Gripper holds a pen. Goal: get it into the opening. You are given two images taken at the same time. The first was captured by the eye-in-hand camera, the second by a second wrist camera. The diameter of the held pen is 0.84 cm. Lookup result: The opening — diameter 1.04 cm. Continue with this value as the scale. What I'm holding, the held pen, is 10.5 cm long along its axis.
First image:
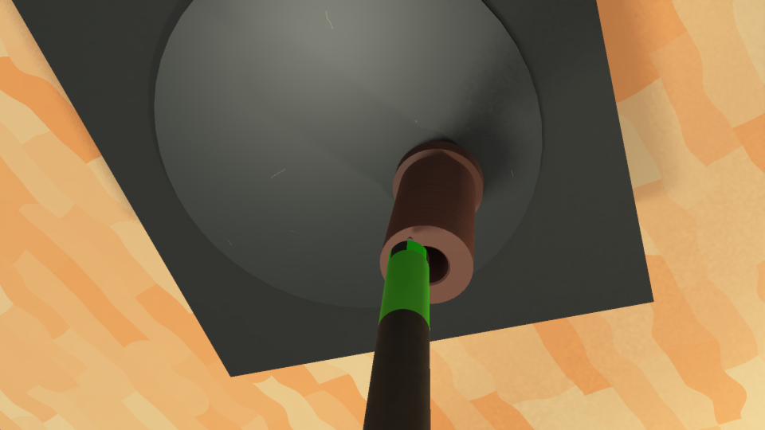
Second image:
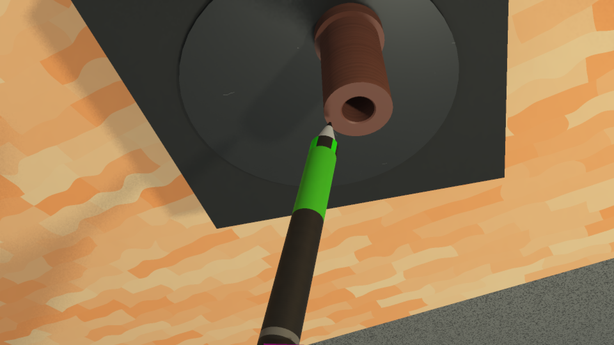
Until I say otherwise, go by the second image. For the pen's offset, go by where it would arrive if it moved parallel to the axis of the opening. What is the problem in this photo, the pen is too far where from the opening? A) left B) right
A
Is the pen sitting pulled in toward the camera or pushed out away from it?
Pushed out away from the camera, 1.8 mm.
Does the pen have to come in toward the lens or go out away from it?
in
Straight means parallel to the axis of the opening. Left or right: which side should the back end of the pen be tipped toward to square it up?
Right
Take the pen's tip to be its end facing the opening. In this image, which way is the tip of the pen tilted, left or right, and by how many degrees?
Right, 10 degrees
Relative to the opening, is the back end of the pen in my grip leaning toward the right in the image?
No
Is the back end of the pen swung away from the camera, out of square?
No
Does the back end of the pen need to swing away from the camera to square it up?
Yes
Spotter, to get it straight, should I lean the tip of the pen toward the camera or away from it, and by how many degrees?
Toward the camera, 7°
